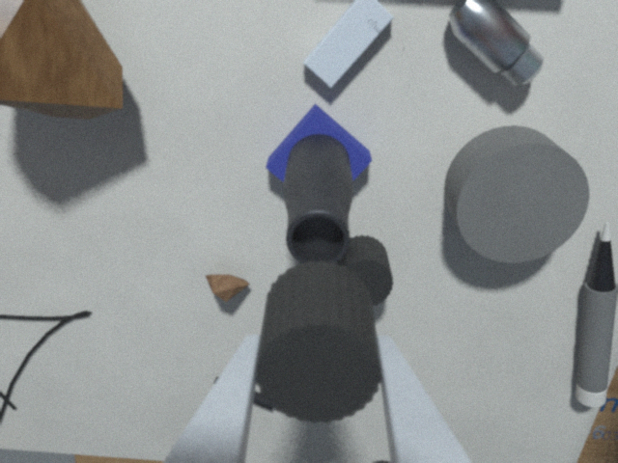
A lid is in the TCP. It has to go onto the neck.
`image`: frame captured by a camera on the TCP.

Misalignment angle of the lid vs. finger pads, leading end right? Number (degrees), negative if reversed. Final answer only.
0
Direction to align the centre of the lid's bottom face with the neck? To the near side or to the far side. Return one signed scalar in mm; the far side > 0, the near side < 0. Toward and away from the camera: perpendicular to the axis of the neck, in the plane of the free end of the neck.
+5.2
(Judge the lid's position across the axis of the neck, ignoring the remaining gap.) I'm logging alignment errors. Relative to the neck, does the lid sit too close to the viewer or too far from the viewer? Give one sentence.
It sits too close to the viewer.
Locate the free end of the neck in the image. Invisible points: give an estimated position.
(317, 240)
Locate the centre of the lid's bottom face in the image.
(318, 306)
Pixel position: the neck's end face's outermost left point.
(287, 240)
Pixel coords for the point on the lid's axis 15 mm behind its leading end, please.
(318, 341)
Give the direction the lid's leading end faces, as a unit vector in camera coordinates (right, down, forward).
[0.02, -0.45, 0.90]
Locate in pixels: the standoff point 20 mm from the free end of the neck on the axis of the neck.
(317, 269)
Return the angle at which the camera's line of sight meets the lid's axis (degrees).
34
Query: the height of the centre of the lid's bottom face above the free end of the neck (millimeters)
48.9
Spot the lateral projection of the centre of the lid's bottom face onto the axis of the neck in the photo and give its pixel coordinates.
(317, 322)
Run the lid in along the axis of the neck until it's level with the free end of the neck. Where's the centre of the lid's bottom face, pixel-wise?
(319, 227)
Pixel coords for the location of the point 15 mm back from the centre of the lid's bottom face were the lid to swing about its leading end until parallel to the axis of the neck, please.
(318, 341)
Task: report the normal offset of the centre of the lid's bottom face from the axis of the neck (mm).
5.2
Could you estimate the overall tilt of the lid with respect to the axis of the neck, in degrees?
0
